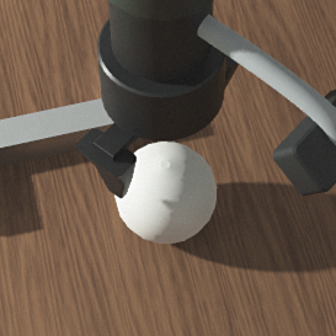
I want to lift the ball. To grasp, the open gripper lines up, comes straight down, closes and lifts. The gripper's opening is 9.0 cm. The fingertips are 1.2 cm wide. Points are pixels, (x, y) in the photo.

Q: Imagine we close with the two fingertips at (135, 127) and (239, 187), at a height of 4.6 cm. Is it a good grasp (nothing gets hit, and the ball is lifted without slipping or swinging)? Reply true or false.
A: false
